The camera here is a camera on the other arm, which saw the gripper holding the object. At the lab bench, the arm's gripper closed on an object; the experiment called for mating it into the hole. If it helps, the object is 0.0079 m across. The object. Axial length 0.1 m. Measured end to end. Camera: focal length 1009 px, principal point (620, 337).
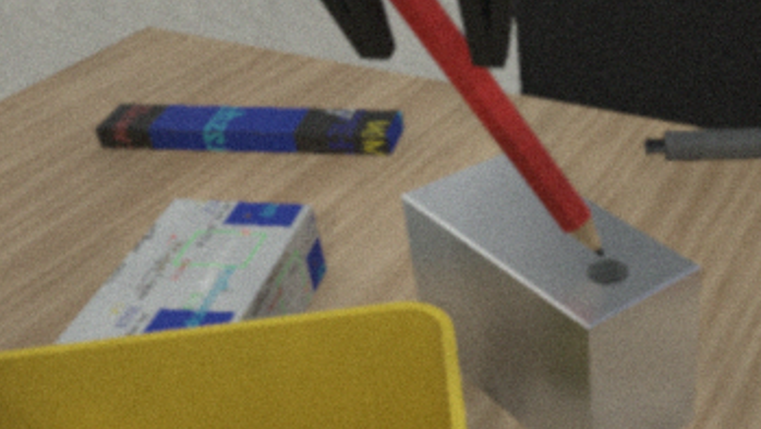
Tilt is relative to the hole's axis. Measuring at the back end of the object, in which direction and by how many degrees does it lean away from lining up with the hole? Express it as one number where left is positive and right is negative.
+31°

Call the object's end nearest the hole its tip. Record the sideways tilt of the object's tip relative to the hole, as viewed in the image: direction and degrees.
Right, 31°

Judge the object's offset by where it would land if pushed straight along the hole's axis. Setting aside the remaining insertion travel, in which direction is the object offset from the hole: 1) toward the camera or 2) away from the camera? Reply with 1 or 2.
2

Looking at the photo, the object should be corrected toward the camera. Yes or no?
Yes

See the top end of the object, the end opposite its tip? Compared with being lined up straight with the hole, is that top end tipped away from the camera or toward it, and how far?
Away from the camera, 4 degrees.

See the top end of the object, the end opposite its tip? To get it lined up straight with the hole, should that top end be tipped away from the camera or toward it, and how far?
Toward the camera, 4 degrees.

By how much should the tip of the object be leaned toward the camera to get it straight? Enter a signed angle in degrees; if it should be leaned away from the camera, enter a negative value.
-4°

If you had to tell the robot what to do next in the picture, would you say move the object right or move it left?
I'd say move it right.
